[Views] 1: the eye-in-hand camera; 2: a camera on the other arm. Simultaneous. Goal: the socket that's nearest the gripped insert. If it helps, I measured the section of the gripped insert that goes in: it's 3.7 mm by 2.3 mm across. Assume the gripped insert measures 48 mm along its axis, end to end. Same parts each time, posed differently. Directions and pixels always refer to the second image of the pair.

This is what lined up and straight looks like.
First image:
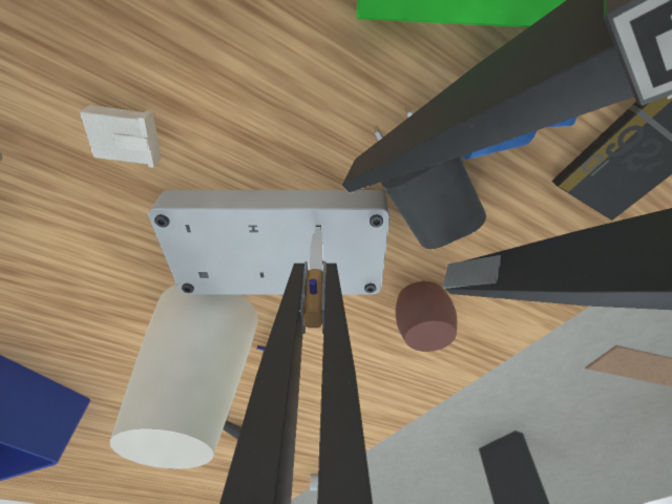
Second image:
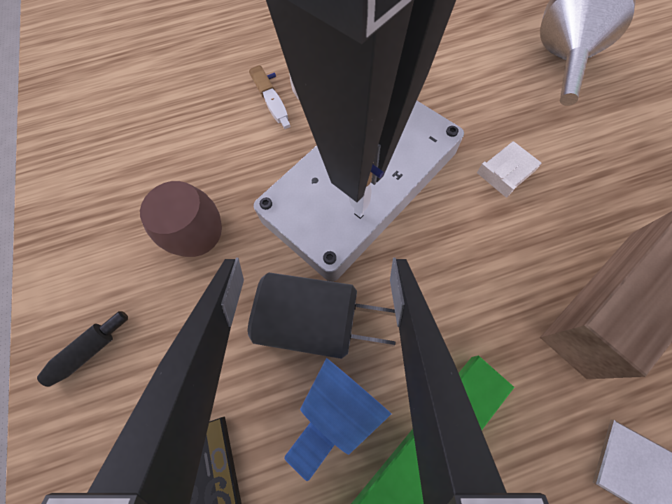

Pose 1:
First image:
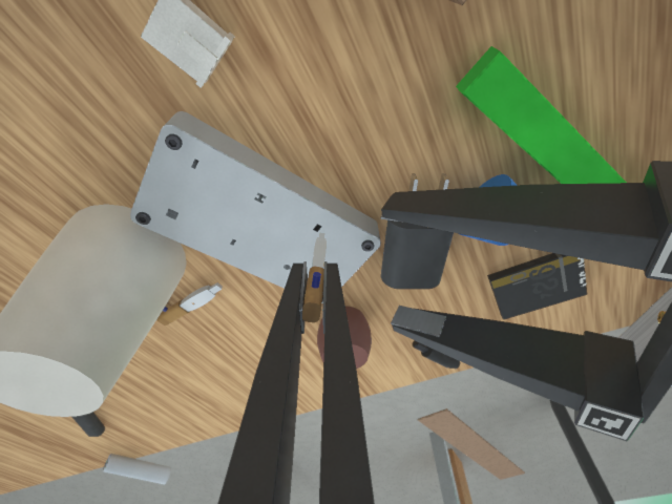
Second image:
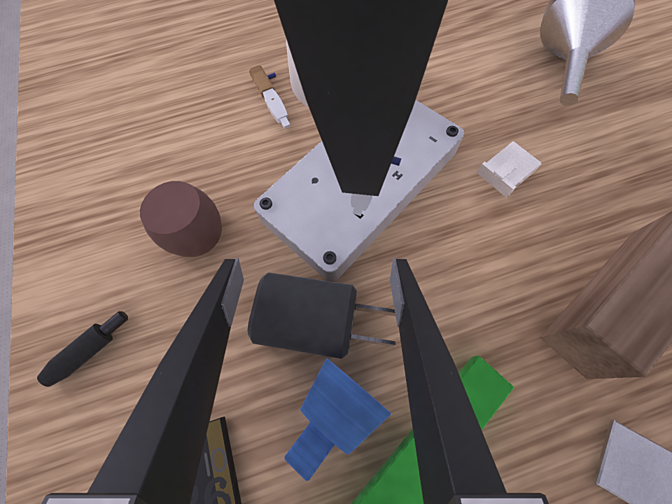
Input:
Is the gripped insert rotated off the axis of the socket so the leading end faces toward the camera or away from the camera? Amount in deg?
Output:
2° toward
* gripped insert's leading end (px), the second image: (357, 212)

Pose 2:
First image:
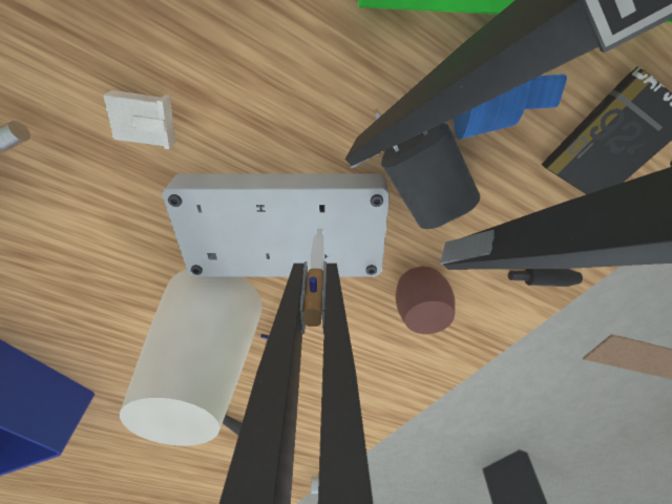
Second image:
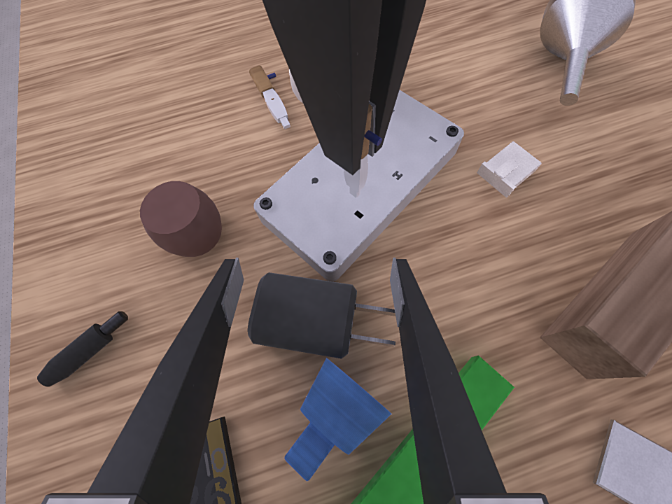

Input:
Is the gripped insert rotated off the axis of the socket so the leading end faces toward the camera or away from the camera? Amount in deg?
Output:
1° toward
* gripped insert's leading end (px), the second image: (354, 194)

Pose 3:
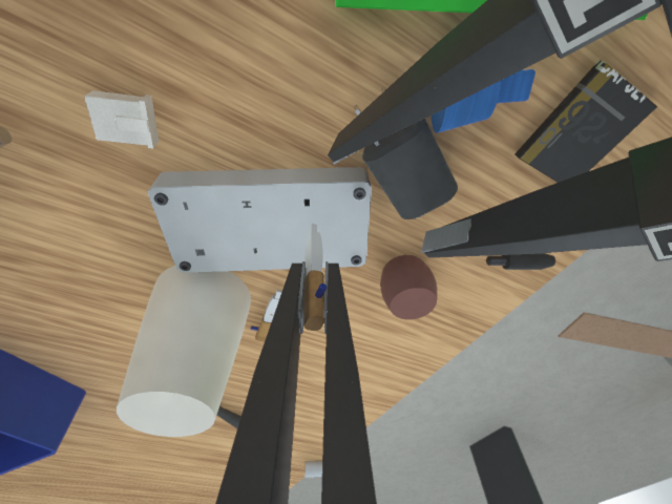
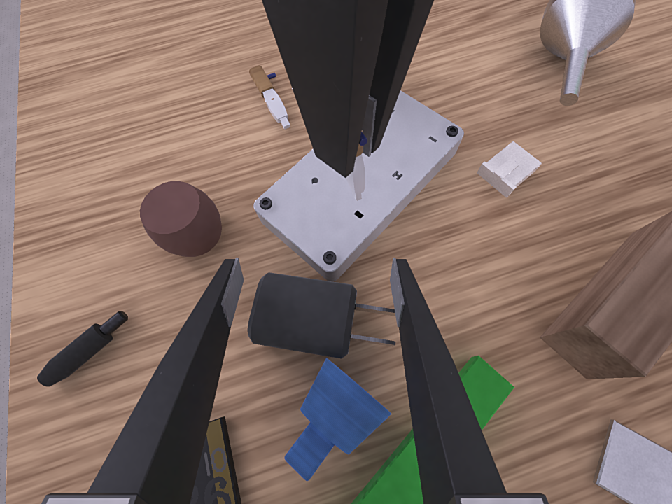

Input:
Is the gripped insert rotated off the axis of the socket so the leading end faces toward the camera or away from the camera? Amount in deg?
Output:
3° toward
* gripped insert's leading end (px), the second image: (357, 196)

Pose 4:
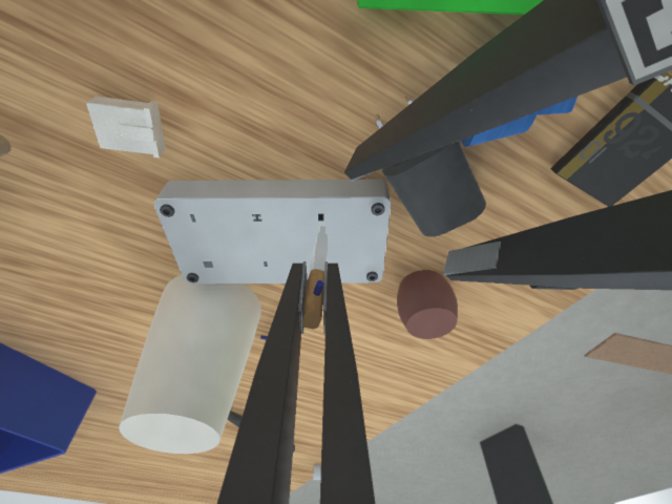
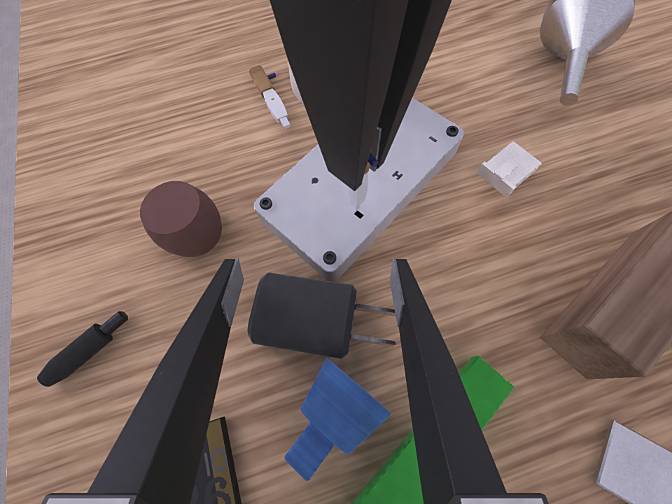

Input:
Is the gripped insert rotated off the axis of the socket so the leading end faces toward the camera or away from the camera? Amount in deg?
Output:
2° toward
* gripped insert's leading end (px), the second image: (355, 206)
